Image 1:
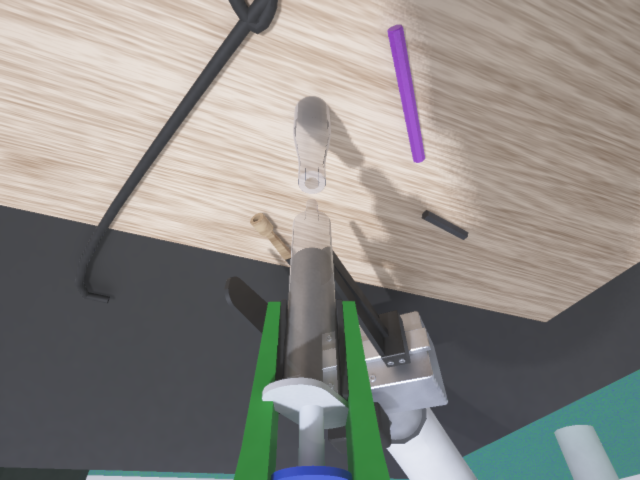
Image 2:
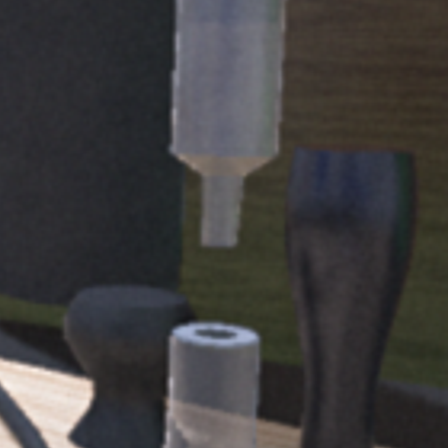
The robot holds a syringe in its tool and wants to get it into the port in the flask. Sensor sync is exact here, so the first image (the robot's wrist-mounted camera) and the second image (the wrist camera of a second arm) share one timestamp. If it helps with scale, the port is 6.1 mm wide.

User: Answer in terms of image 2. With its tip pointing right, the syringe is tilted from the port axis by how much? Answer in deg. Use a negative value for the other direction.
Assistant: -0.2
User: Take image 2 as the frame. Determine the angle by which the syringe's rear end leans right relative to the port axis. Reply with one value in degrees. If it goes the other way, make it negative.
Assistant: 0.2
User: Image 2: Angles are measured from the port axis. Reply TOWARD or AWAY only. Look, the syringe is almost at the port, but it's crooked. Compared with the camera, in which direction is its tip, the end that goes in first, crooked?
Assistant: TOWARD
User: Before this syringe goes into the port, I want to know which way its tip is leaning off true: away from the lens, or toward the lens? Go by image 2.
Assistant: Toward the lens
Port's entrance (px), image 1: [311, 183]
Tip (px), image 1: [311, 203]
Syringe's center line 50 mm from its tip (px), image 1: [311, 309]
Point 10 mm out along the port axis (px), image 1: [312, 198]
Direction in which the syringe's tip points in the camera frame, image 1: [-0.02, -0.70, 0.72]
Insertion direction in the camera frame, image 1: [-0.02, -0.72, 0.69]
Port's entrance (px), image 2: [215, 333]
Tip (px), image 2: [219, 244]
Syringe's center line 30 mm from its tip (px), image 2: [229, 27]
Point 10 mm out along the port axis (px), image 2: [218, 264]
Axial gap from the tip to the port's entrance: 12.8 mm
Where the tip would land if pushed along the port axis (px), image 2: [215, 333]
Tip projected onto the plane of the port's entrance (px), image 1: [311, 183]
